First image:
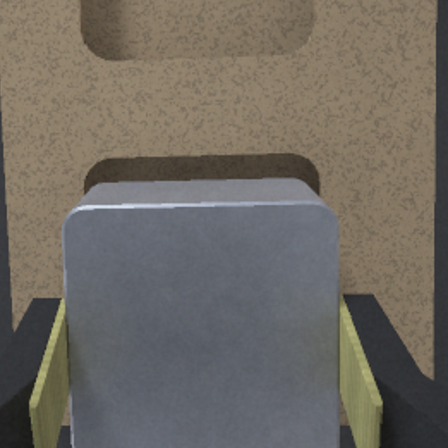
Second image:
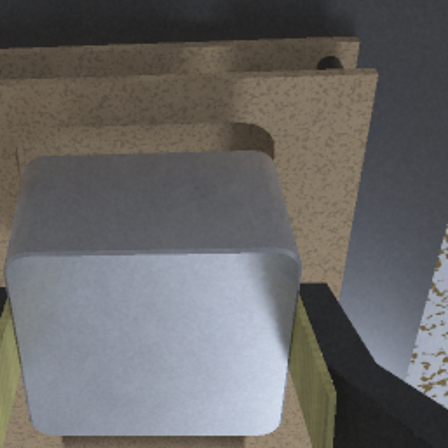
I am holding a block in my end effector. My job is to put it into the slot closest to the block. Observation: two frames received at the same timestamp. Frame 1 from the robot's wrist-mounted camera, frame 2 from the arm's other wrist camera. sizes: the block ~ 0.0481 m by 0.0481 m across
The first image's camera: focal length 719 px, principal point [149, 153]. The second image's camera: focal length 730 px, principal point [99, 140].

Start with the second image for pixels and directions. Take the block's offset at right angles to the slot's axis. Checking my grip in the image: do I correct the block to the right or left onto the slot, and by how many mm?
Left, 0.8 mm
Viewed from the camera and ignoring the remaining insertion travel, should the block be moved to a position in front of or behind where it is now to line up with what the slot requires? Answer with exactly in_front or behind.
behind
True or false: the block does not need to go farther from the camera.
False
